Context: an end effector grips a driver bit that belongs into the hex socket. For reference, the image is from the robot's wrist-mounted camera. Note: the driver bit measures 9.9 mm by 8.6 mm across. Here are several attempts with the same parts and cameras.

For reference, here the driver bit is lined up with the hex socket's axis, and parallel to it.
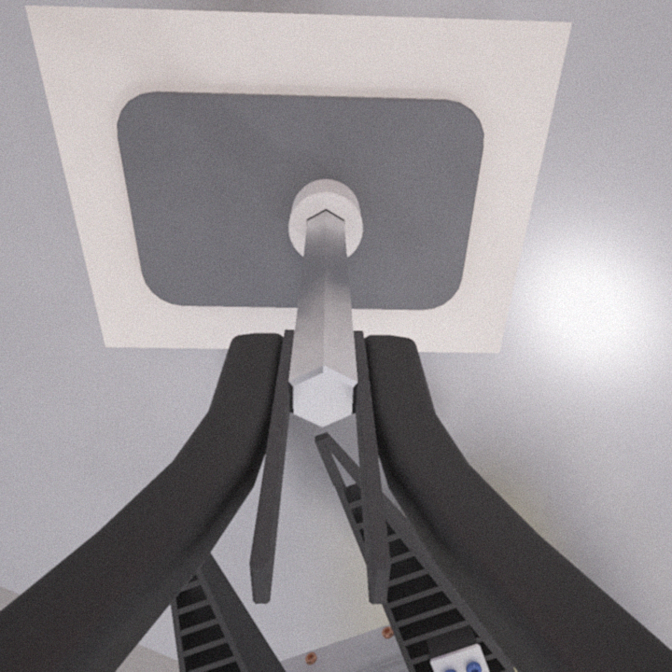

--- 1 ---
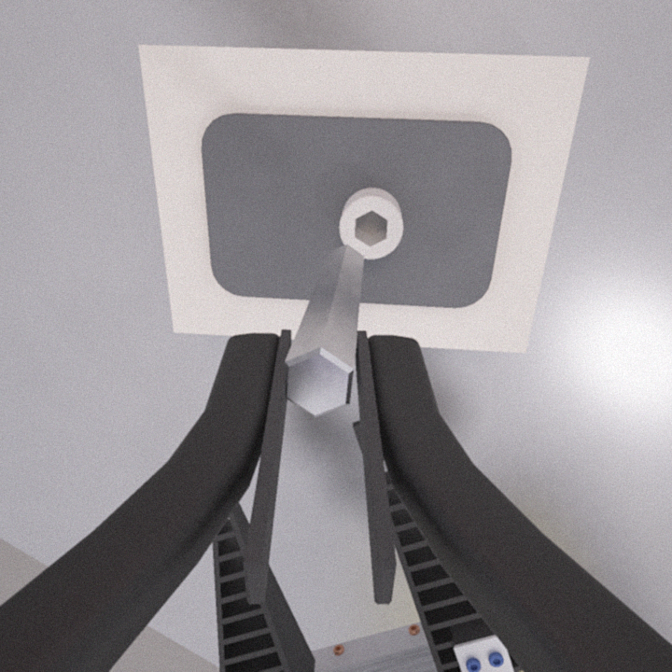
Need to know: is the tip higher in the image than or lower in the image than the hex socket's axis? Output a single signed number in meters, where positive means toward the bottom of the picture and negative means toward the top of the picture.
0.0033

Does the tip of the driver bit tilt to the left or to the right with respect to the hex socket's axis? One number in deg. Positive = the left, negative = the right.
0
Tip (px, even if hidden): [345, 263]
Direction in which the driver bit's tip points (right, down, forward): [0.07, -0.36, 0.93]

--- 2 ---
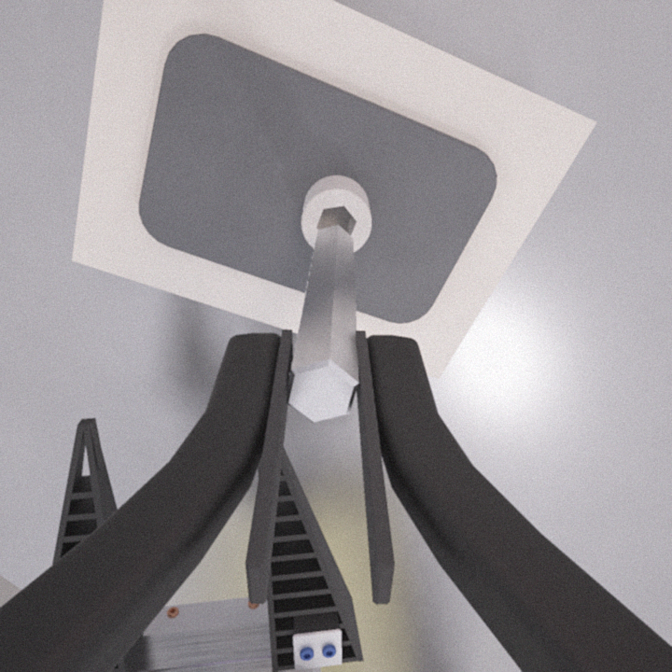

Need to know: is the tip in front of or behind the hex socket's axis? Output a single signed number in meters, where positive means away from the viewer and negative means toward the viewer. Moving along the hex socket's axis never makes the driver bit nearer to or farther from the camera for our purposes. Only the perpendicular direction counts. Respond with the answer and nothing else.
0.0019

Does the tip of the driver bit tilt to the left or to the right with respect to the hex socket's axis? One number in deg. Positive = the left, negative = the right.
-1
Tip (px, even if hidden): [333, 243]
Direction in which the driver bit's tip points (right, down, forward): [0.02, -0.45, 0.89]

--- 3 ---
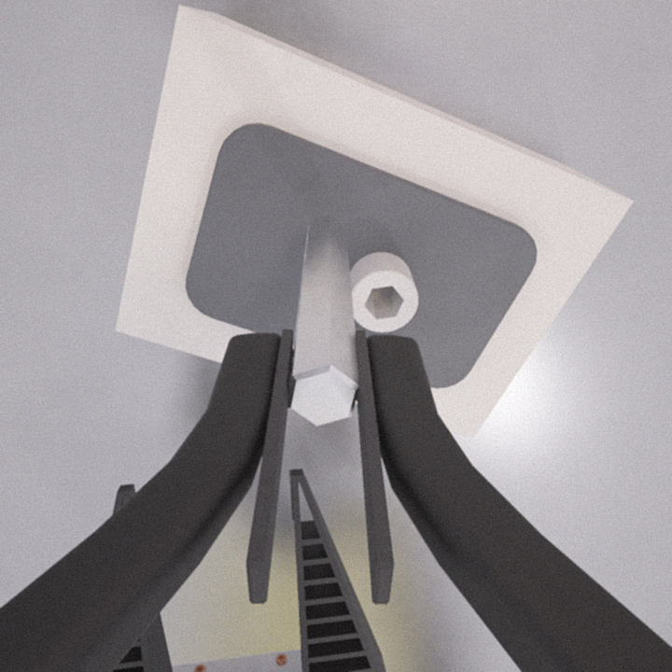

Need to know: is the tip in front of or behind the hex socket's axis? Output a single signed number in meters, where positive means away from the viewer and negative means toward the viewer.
-0.0201

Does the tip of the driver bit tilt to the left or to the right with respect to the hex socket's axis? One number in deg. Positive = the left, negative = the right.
0
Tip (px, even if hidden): [325, 233]
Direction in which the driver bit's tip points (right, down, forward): [-0.01, -0.49, 0.87]
